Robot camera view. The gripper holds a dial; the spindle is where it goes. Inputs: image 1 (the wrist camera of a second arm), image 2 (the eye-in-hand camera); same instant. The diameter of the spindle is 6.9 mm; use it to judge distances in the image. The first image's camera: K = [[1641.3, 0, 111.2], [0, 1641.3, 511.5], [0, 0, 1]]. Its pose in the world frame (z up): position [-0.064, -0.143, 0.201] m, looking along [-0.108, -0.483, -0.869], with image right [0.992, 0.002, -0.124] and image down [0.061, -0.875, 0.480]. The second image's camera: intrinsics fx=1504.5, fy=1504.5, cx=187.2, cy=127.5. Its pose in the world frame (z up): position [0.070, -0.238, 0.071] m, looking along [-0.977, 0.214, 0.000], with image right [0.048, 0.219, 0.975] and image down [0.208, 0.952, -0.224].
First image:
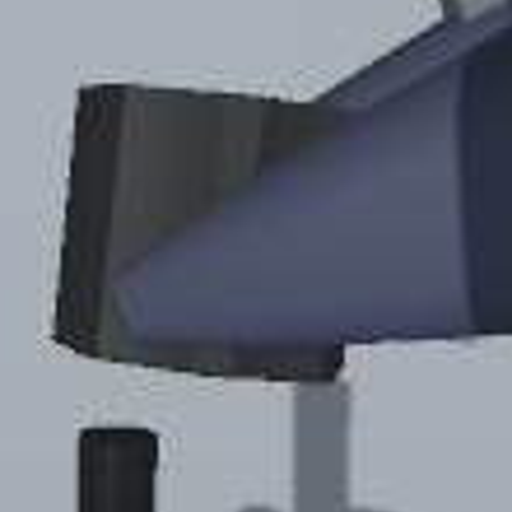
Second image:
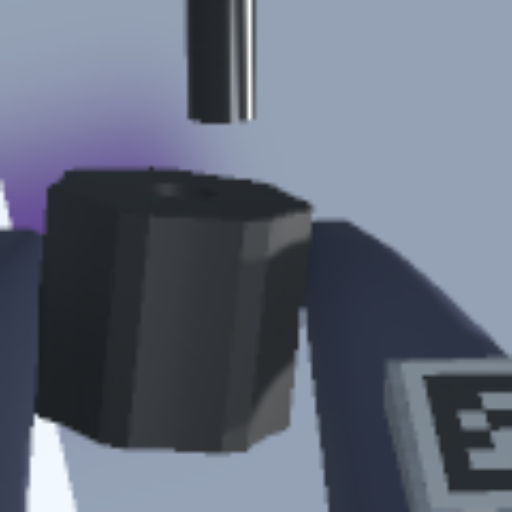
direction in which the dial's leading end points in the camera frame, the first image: [-0.11, 0.98, 0.19]
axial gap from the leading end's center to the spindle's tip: 5.9 mm
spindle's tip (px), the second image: (222, 116)
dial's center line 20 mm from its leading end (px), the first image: (227, 127)
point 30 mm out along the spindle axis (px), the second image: (227, 395)
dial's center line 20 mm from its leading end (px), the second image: (161, 388)

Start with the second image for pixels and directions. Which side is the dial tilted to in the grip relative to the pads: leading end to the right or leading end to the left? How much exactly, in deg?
right, 7 degrees
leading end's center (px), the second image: (180, 190)

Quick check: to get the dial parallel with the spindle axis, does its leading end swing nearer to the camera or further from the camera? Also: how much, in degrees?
nearer, 4 degrees

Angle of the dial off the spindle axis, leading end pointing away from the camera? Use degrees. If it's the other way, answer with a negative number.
4

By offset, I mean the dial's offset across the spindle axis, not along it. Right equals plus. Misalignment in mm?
-4.3 mm

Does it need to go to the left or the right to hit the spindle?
right
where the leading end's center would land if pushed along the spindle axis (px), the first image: (196, 425)

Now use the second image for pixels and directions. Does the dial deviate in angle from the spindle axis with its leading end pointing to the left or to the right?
right

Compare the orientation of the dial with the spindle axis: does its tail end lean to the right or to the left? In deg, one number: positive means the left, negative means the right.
7
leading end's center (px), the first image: (198, 360)
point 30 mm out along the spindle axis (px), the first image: (128, 76)
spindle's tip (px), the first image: (118, 435)

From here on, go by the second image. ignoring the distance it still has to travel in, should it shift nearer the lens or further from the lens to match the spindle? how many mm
further from the lens, 6.6 mm

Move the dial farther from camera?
Yes
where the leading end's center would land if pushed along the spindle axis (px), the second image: (179, 131)

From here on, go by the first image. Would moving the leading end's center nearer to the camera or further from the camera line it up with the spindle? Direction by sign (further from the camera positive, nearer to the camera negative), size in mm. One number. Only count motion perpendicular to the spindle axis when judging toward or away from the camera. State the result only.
-4.1

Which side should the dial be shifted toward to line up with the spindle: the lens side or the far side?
the lens side
